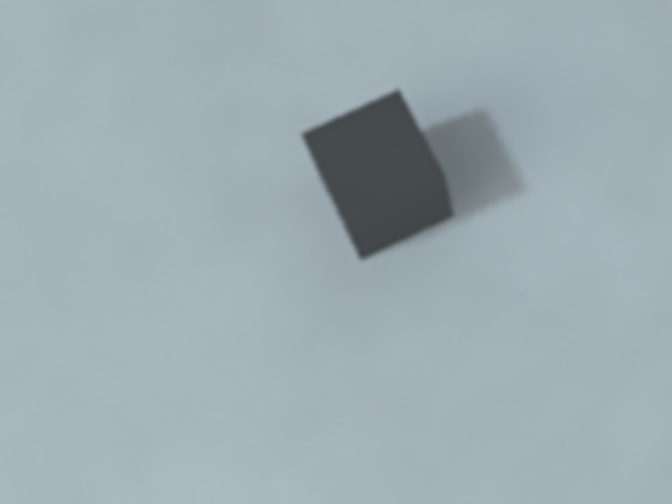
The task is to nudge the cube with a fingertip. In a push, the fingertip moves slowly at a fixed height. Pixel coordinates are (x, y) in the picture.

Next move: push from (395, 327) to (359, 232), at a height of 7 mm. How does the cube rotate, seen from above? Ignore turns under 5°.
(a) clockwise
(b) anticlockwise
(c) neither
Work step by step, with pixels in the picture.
In the picture, it goes mostly up.
The center of mass is at (379, 176). Projected to the push's height, it's at (381, 183).
The push's line passes left of the center of mass.
Pushing up, left of the center of mass, turns it clockwise.
Answer: a
